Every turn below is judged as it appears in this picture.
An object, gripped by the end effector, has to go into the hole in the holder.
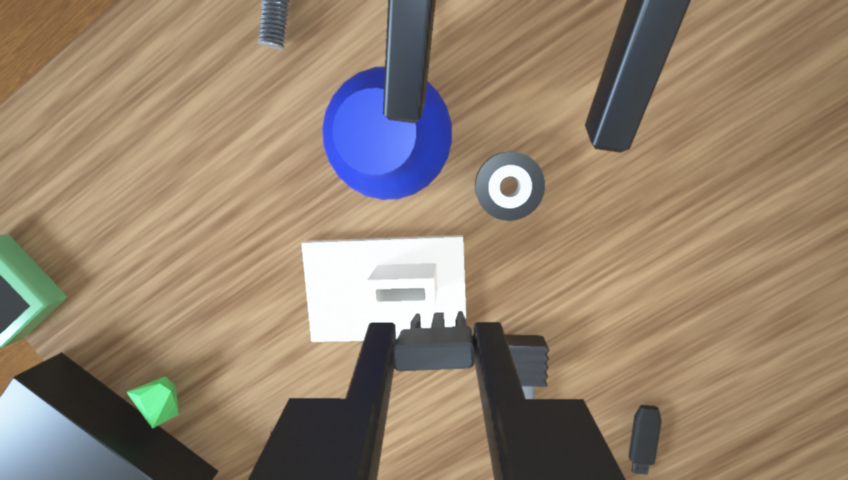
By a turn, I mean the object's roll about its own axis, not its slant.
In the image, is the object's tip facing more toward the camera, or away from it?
Away
